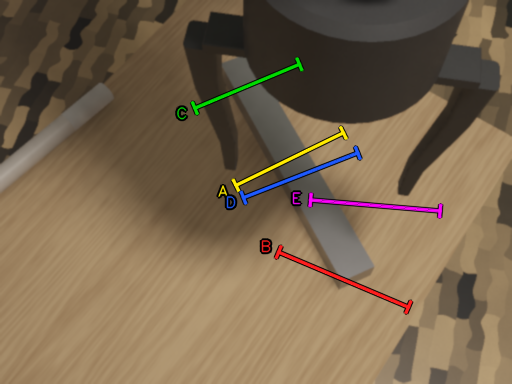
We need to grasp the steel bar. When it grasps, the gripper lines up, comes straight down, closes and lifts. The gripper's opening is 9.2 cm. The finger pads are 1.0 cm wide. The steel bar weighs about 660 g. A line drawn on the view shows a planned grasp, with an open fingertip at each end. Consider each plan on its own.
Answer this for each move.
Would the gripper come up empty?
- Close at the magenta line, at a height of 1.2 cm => Yes
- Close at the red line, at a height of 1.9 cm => Yes
